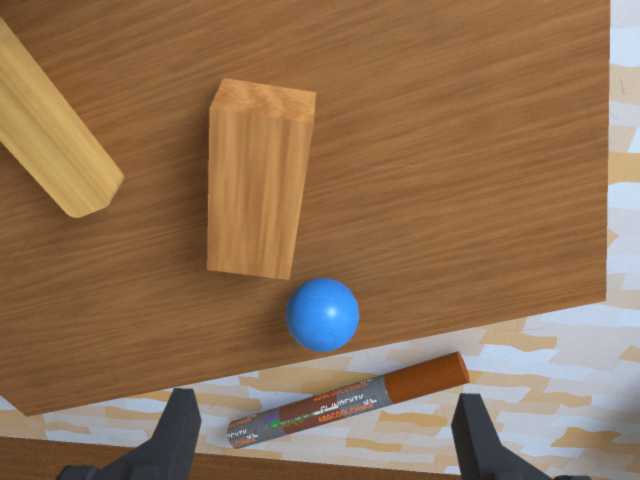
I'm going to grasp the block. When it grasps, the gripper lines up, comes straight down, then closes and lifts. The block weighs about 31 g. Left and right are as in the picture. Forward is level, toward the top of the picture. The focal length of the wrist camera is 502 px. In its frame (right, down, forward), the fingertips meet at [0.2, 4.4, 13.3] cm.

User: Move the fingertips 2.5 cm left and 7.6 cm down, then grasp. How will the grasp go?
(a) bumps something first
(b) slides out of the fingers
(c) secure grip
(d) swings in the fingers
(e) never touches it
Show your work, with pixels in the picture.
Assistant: Open fingertips: [173, 230] and [350, 233]
Their height above the table: 1.6 cm
Way in: clear.
The fingers overlap it by 0.9 cm from their tips.
Width at the pads: 3.2 cm
Once gripped, the pads press on it about 5° from head-on.
Weight: about 31 g
Center of mass: [258, 185], 1.9 cm horizontally from the middle of where it's gripped
The pads can hold that.
Answer: c
